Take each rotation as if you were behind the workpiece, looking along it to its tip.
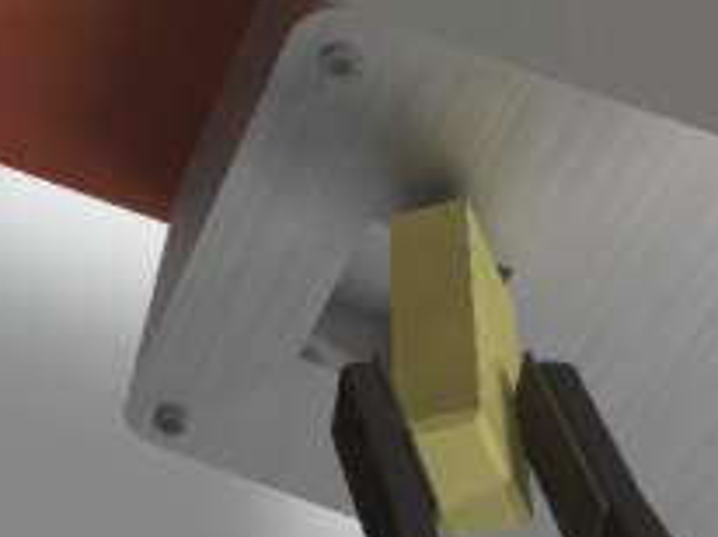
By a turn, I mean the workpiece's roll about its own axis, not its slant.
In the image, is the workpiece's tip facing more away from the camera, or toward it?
Away
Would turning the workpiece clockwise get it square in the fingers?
Yes
